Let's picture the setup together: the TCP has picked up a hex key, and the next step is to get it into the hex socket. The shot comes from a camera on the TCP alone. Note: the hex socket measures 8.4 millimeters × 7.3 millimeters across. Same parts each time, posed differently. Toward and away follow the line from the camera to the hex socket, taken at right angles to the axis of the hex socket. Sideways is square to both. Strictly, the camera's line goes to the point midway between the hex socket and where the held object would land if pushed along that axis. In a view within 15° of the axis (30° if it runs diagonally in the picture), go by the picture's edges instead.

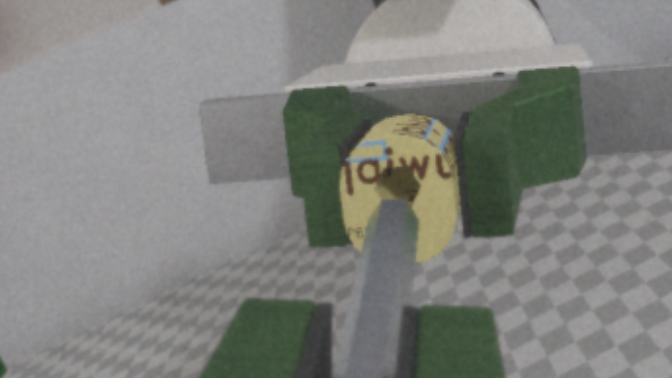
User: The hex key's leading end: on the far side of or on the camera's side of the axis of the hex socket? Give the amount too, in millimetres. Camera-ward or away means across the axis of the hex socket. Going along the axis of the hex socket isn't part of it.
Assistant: 1.0 mm to the camera's side

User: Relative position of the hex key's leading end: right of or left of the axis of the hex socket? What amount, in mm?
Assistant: 1.7 mm right

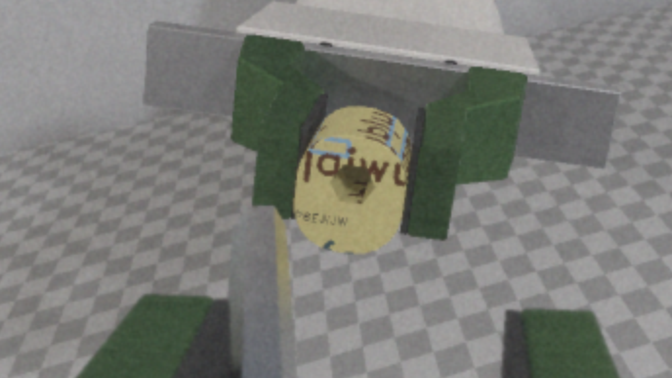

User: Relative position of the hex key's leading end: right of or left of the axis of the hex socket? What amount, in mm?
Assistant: 11.5 mm left

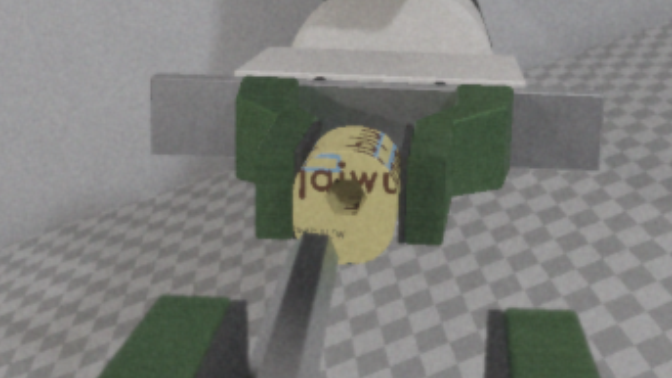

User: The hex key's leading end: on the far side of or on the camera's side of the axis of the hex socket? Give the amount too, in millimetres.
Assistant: 2.0 mm to the camera's side

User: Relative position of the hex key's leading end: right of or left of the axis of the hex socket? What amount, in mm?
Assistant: 1.5 mm left

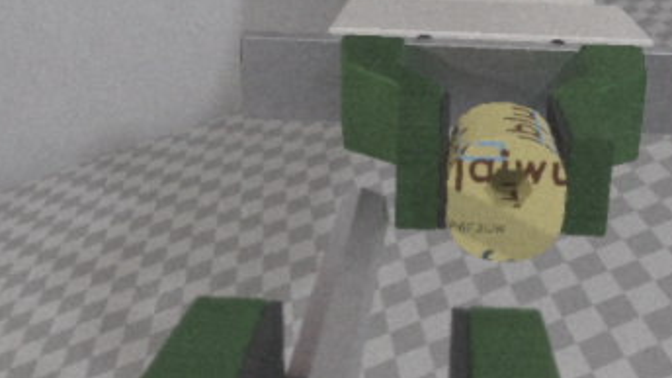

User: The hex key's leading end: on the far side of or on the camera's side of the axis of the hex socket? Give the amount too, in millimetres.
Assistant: 1.9 mm to the camera's side

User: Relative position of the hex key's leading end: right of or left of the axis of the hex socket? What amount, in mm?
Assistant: 22.8 mm left

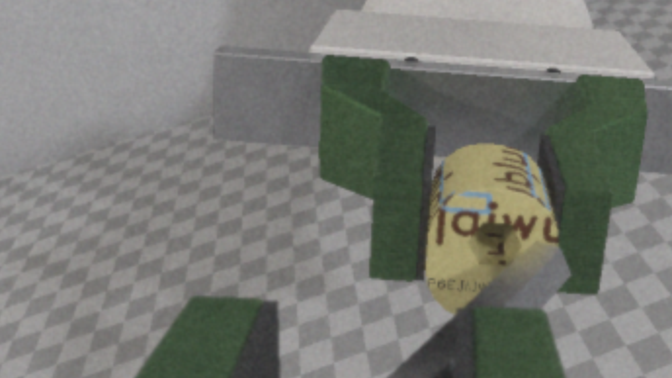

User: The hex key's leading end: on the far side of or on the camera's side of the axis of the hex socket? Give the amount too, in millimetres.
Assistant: 2.0 mm to the far side

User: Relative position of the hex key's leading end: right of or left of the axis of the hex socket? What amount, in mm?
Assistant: 7.3 mm right

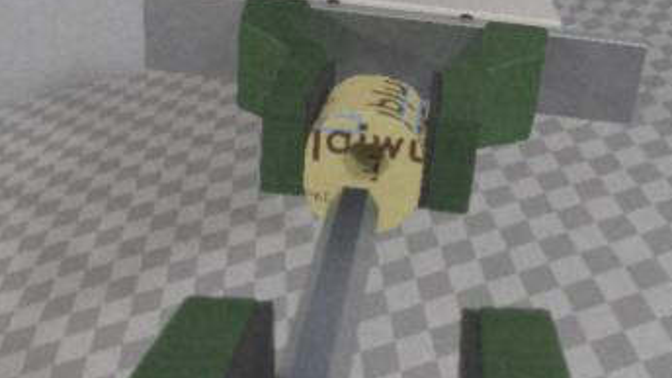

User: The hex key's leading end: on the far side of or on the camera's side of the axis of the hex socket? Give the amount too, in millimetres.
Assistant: 0.3 mm to the far side

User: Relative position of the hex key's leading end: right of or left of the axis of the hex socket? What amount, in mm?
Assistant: 0.1 mm right

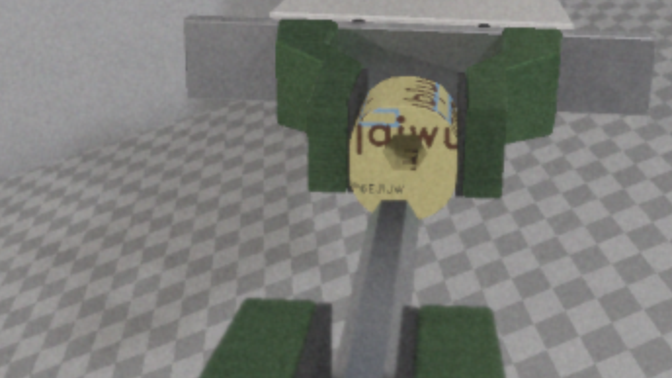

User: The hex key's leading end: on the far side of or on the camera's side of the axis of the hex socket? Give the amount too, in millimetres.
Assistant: 0.0 mm

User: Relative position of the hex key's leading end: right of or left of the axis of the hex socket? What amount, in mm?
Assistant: 0.0 mm

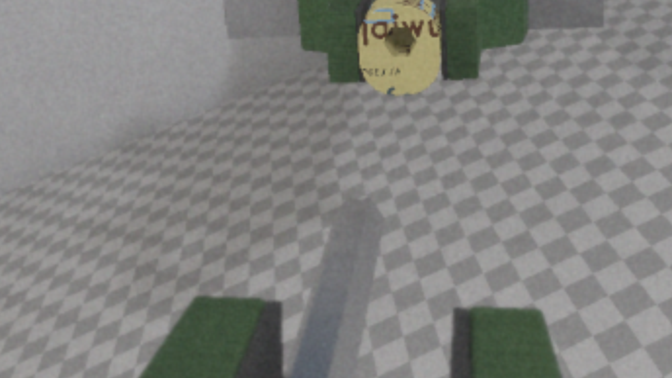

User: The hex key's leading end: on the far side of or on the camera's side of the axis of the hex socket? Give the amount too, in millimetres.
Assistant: 7.6 mm to the far side
